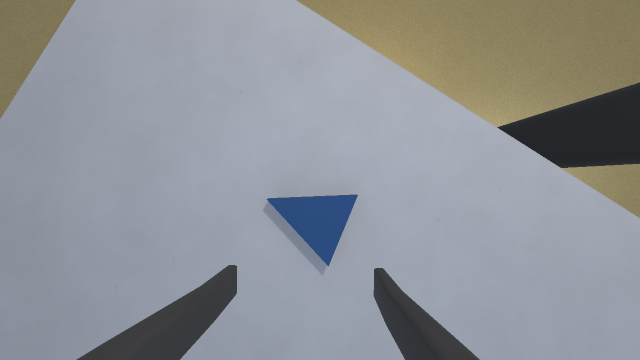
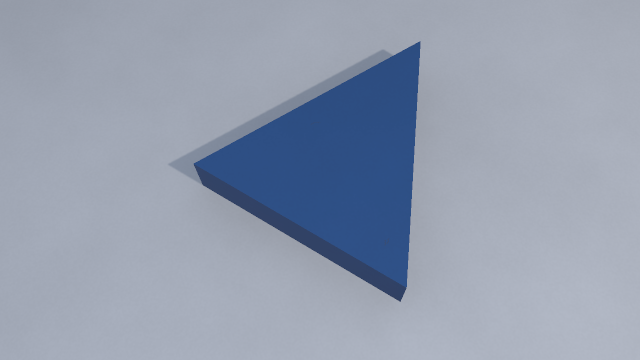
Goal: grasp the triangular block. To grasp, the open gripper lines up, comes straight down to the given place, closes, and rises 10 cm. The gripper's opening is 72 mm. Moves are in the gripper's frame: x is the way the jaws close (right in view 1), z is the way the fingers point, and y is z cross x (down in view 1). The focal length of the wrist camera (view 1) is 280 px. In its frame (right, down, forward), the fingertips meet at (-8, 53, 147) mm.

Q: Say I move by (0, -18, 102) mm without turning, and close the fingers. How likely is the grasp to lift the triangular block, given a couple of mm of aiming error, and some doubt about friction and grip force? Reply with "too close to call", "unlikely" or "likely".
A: unlikely

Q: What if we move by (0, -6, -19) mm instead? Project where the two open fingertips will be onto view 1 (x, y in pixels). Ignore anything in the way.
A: (224, 283) and (381, 286)

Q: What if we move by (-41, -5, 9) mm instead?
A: (169, 263) and (297, 266)
